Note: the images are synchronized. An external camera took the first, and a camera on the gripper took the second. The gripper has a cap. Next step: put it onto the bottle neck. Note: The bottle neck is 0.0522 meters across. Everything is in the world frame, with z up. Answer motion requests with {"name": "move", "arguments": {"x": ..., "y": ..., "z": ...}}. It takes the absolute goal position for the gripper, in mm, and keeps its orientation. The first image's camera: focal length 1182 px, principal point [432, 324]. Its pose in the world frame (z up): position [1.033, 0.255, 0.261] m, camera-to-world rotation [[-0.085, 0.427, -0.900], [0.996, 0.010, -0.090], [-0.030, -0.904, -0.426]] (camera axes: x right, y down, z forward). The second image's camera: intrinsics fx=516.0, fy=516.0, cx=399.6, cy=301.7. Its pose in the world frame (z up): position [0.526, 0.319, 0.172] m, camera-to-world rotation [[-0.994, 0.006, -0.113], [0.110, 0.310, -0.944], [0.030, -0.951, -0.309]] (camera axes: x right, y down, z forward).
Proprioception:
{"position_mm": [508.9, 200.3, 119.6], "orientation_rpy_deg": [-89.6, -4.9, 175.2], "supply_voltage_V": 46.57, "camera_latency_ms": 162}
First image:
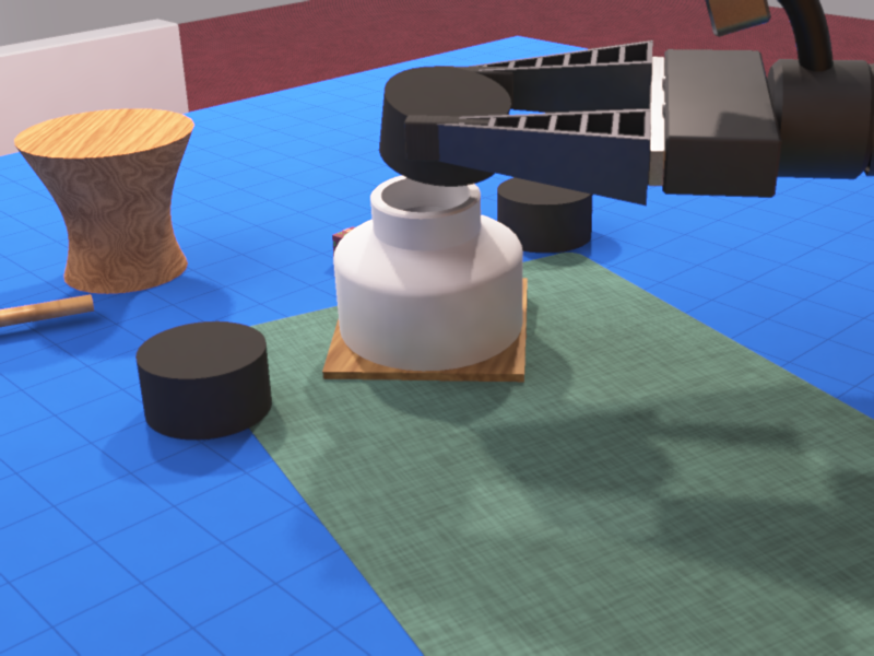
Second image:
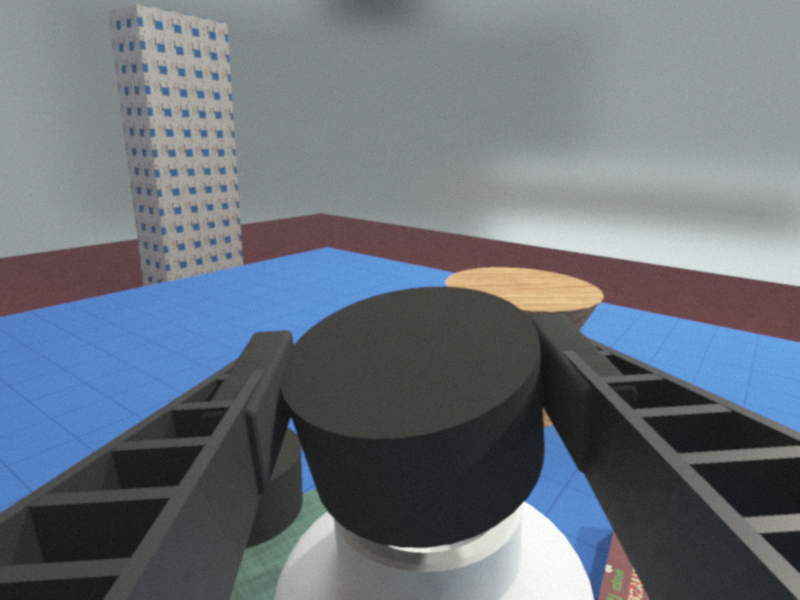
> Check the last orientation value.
[-89.6, -4.9, 175.2]
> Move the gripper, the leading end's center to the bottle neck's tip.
{"name": "move", "arguments": {"x": 506.8, "y": 192.6, "z": 99.6}}
